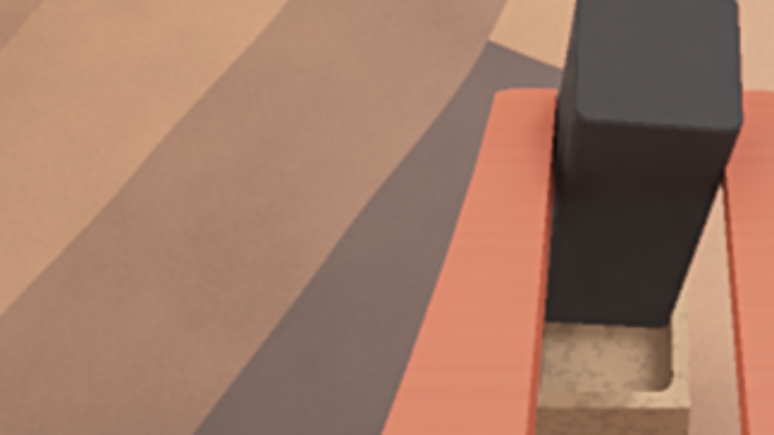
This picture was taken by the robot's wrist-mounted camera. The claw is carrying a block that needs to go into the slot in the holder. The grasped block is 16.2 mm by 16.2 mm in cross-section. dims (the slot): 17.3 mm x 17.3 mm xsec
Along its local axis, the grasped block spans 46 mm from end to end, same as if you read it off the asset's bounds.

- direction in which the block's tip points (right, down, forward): [-0.13, 0.55, 0.83]
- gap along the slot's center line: 17.3 mm
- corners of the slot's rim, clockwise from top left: [542, 270], [671, 270], [673, 392], [537, 392]
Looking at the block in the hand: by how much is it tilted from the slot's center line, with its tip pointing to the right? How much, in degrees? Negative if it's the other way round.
-8
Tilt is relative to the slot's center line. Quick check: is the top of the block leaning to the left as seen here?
No.
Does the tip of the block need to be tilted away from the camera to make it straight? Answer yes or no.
no
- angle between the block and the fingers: 65 degrees
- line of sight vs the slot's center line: 25 degrees
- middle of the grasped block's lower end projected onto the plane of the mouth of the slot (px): [606, 326]
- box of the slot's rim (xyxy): [537, 270, 673, 392]
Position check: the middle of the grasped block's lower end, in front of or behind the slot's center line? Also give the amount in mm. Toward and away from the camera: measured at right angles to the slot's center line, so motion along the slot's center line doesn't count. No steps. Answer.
0.5 mm behind
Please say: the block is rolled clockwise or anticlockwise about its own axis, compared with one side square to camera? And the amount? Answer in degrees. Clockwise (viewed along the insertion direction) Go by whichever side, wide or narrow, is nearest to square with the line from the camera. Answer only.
13 degrees anticlockwise
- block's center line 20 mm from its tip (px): [624, 185]
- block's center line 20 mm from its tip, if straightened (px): [600, 179]
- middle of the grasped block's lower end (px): [603, 264]
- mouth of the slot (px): [606, 329]
